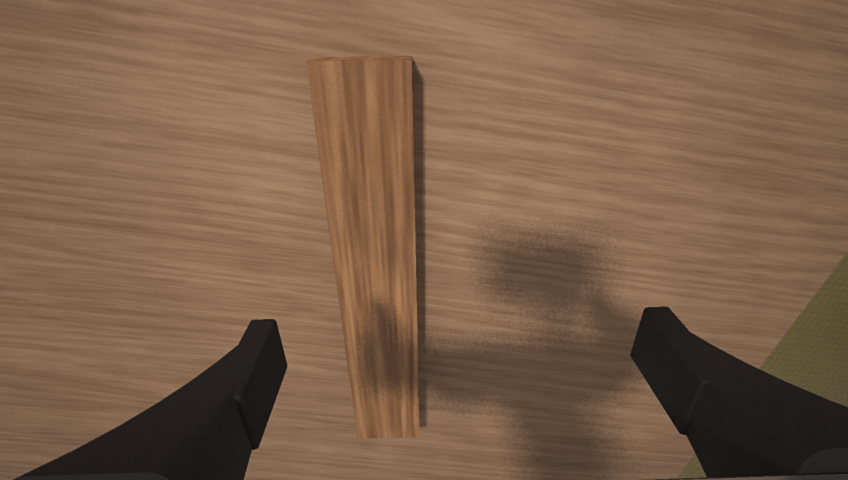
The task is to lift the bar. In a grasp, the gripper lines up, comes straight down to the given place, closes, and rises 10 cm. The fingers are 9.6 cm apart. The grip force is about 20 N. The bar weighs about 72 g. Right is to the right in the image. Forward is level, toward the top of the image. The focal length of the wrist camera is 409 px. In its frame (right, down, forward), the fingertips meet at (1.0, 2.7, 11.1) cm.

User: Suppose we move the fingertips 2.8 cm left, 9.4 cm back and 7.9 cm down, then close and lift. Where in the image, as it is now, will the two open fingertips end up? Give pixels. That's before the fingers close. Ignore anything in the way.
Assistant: (299, 370) and (474, 365)

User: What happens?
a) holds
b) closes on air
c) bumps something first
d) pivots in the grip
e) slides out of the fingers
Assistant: a
